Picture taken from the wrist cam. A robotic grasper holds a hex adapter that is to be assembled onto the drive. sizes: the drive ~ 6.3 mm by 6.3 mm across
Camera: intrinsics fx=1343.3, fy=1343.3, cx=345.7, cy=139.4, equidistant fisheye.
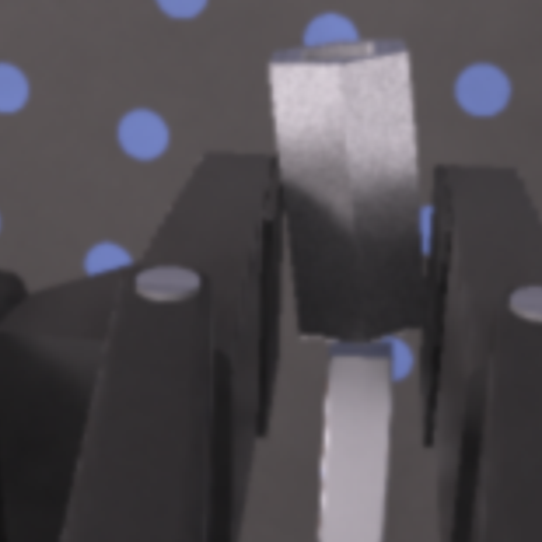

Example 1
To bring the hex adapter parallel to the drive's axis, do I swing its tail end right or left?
Right
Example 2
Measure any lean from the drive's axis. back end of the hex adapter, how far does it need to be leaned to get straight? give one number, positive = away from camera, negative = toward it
+5.2°
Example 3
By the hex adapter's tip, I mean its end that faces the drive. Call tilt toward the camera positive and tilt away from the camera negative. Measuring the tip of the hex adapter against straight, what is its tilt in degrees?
-5.2°
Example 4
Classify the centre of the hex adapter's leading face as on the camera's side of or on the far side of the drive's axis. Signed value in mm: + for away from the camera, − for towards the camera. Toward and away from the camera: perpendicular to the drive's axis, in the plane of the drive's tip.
+0.1
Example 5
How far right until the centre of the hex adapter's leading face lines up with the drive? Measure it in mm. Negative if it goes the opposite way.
0.0
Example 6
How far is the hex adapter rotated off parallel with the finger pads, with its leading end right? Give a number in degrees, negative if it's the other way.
+8.1
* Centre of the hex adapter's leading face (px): [363, 319]
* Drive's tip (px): [361, 348]
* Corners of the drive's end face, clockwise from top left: [330, 337], [393, 340], [394, 359], [328, 355]
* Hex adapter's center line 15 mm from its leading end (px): [349, 172]
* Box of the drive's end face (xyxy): [328, 337, 394, 359]
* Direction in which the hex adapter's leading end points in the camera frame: [0.09, 0.97, 0.22]
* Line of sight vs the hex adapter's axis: 69.4°
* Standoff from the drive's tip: 3.0 mm
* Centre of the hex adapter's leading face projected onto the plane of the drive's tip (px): [361, 347]
